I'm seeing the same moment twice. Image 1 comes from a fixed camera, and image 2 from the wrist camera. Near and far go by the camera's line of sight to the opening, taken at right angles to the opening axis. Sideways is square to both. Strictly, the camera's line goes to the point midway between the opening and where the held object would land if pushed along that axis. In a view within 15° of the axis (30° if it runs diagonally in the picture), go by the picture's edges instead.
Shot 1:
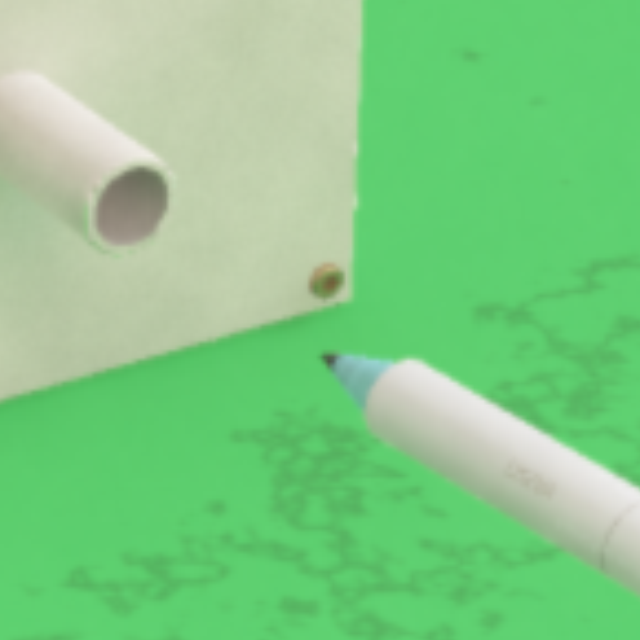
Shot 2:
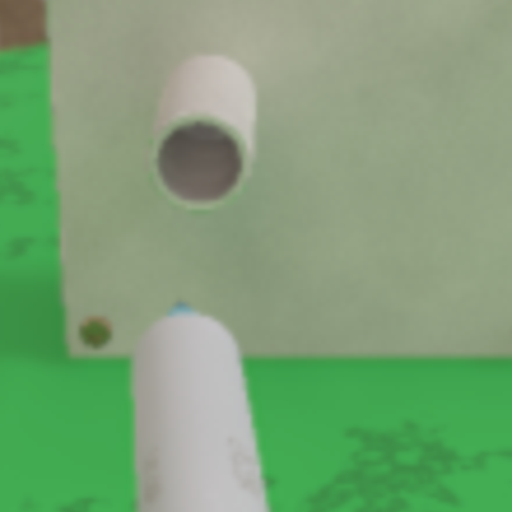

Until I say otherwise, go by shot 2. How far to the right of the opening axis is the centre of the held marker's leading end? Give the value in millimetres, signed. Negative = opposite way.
0.4

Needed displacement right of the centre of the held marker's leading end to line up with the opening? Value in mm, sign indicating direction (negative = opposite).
-0.4

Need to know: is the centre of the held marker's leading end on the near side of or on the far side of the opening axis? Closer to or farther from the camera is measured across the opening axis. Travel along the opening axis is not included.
far side

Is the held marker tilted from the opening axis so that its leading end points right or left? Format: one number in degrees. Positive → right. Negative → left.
-6
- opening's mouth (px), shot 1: (131, 206)
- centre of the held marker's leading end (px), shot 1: (324, 355)
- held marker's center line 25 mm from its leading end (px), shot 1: (446, 428)
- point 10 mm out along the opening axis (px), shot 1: (168, 233)
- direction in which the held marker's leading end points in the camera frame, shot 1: [-0.52, -0.40, 0.75]
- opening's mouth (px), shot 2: (199, 162)
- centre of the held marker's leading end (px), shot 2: (180, 305)
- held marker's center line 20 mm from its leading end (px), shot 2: (188, 381)
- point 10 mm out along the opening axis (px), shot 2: (195, 184)
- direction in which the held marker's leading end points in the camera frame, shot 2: [-0.10, -0.39, 0.92]
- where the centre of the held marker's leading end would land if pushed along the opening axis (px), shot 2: (200, 172)
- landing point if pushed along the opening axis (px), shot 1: (132, 216)
